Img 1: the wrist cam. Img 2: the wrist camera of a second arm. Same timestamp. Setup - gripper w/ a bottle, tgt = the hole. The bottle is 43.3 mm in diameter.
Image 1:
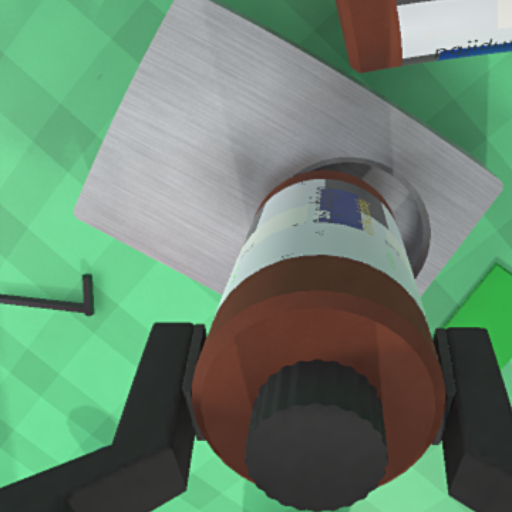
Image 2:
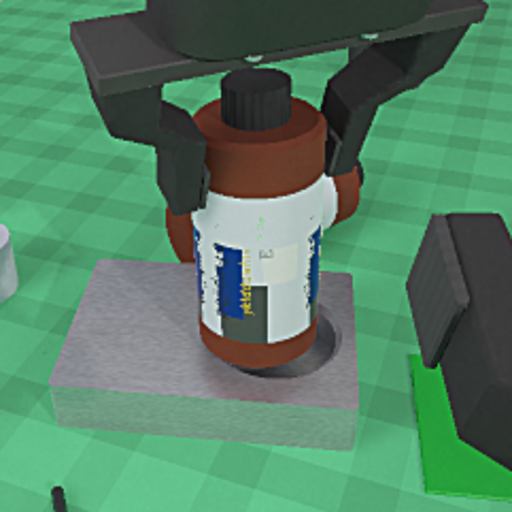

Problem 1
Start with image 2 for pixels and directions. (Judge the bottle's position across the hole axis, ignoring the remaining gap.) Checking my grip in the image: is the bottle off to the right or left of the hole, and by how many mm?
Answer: Left, 6.2 mm
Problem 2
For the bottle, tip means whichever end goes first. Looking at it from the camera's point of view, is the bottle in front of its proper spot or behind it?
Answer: front
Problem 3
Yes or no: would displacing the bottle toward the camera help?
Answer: No
